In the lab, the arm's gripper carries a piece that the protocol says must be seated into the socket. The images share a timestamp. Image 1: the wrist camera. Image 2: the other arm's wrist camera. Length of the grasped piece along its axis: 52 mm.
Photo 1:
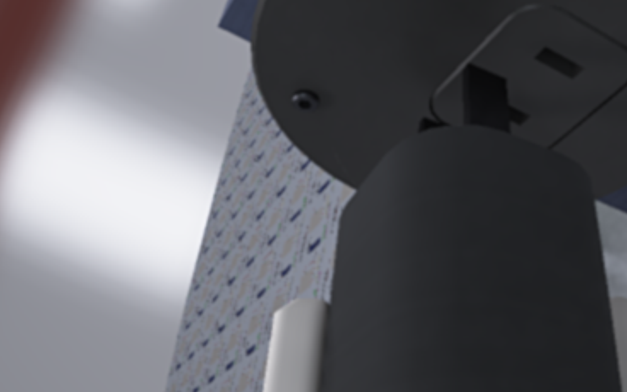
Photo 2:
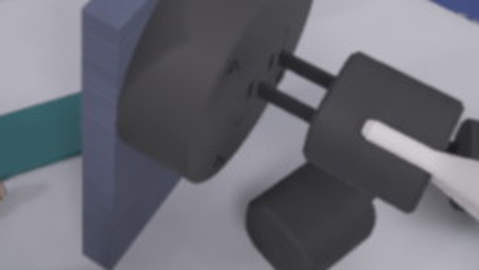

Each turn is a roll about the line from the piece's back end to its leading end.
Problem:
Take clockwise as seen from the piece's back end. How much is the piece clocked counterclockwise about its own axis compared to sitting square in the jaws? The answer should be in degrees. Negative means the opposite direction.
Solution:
-30
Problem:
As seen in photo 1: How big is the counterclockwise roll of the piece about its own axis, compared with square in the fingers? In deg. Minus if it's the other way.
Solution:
-30
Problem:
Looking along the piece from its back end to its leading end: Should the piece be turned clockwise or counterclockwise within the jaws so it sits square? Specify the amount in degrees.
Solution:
Counterclockwise, 30°
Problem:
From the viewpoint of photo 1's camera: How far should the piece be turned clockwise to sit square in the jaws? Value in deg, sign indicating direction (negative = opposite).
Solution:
-30
